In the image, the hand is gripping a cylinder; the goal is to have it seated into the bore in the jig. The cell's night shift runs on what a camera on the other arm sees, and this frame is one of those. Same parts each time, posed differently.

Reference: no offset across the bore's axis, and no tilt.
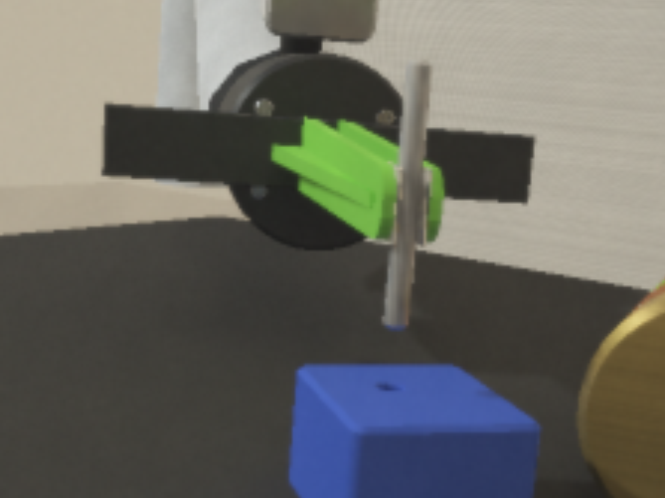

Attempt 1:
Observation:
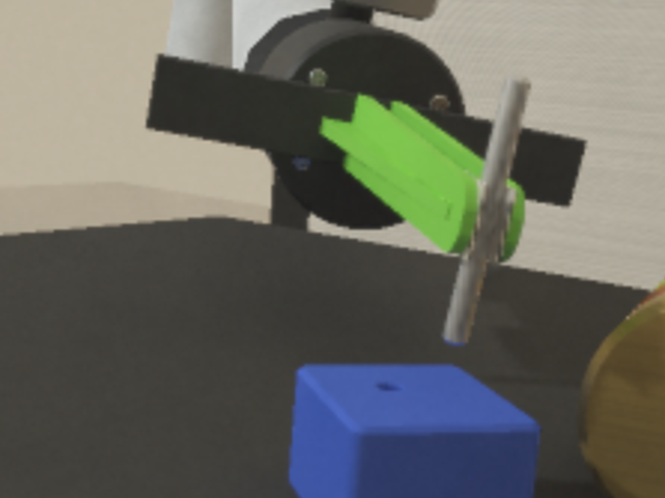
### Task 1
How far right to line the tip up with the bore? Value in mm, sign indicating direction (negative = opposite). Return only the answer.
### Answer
-11.0
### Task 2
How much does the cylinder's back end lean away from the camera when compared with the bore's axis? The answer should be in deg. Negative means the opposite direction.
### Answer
-3
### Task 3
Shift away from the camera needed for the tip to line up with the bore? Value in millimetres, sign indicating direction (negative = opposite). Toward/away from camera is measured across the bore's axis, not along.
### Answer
3.6
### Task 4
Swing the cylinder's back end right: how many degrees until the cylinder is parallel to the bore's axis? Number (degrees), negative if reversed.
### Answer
-7
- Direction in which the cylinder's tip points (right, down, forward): [-0.21, 0.94, 0.25]

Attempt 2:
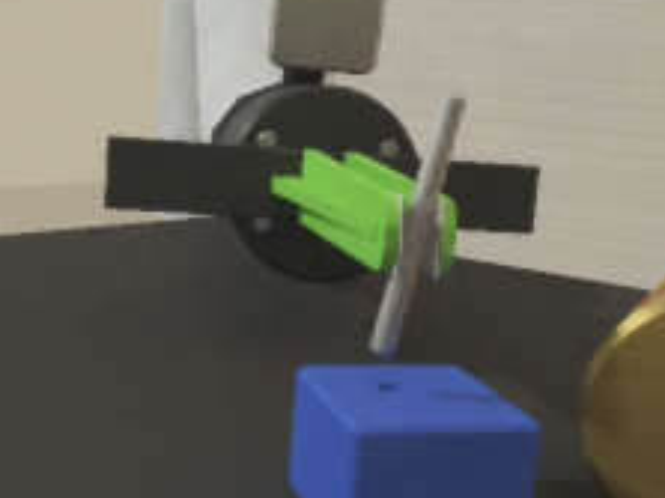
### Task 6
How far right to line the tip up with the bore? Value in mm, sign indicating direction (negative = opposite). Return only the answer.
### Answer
2.3
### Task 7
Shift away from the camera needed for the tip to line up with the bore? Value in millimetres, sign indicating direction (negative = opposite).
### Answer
3.4
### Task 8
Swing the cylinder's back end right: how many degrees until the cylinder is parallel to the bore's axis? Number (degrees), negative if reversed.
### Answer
-11
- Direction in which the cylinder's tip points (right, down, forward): [-0.26, 0.94, 0.20]

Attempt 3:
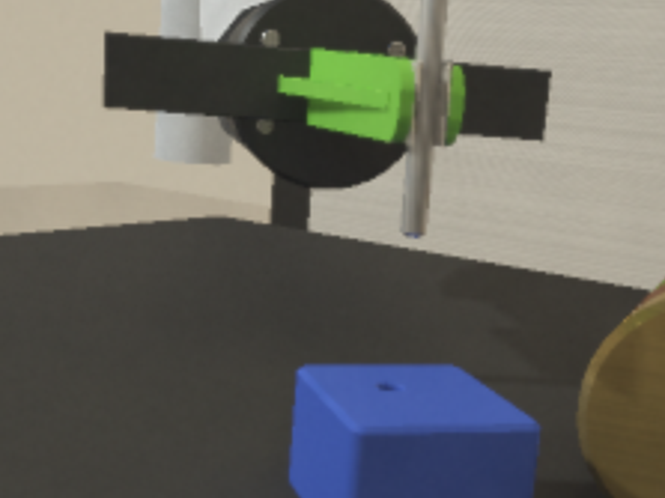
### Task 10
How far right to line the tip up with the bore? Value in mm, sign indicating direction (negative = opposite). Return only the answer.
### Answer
-1.6
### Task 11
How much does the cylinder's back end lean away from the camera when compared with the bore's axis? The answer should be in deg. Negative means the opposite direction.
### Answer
0
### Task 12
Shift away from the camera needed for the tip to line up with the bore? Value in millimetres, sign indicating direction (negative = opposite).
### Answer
7.4
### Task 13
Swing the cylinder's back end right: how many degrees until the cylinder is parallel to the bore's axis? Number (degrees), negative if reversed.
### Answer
0
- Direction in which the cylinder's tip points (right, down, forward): [-0.08, 0.98, 0.21]

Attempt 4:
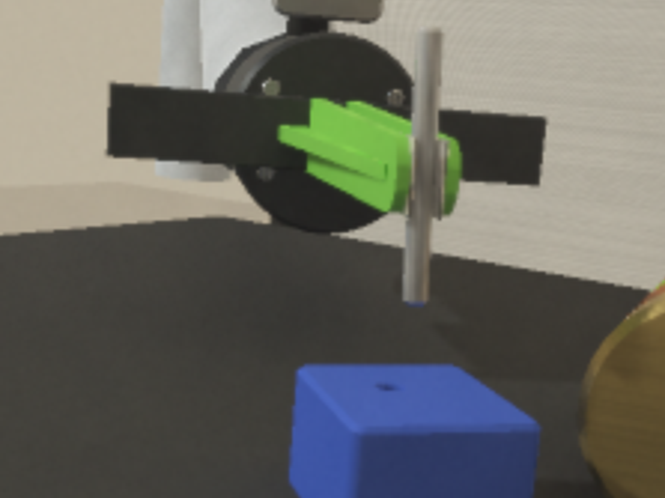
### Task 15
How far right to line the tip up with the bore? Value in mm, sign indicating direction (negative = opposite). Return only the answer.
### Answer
-3.1
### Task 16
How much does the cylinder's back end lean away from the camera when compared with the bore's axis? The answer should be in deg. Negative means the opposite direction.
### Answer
0
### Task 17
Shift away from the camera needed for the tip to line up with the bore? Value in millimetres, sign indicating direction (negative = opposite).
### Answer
4.4
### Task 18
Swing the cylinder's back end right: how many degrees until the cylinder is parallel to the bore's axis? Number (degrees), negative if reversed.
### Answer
2
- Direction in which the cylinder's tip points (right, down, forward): [-0.05, 0.98, 0.20]

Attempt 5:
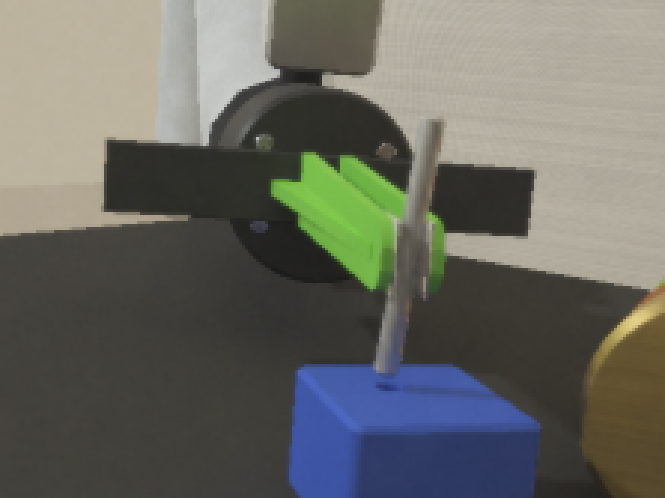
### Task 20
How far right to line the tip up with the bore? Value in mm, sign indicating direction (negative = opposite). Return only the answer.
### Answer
1.2
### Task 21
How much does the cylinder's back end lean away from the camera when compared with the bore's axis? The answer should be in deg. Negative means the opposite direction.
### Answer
-1
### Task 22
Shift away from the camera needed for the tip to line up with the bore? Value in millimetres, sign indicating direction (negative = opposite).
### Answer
0.3
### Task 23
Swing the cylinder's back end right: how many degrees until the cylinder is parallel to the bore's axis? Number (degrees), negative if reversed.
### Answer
-5
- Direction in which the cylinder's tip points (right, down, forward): [-0.17, 0.96, 0.23]
